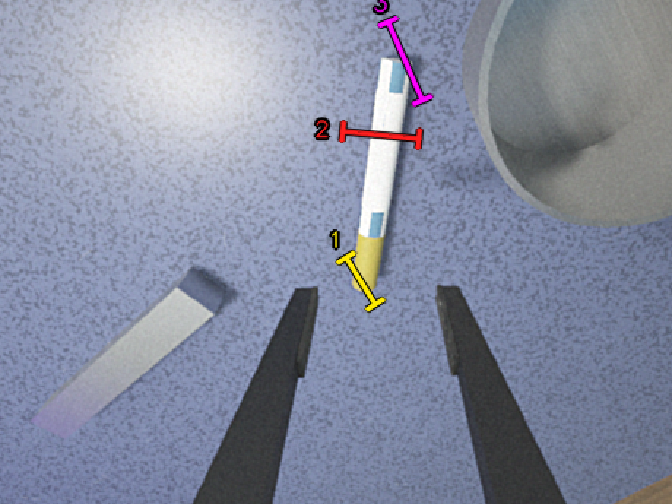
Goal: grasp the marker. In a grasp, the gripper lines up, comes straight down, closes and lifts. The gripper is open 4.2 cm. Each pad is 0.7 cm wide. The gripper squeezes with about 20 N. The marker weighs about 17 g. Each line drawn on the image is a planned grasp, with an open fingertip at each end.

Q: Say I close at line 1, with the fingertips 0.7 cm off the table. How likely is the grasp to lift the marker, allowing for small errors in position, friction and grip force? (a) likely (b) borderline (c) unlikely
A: c
